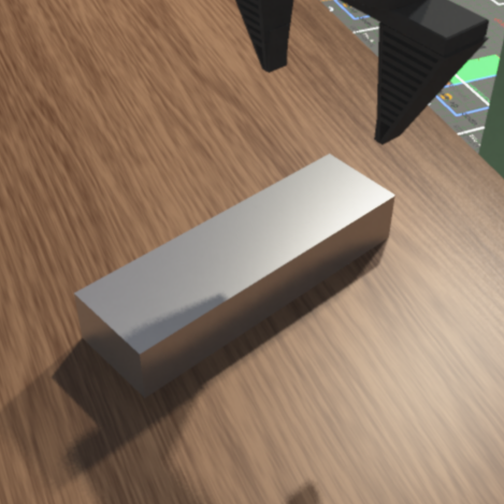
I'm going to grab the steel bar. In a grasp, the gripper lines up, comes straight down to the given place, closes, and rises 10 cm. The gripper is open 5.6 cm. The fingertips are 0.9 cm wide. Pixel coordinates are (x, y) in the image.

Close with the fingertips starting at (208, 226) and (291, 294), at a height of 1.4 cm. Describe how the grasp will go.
It's held firmly, and lifts cleanly.
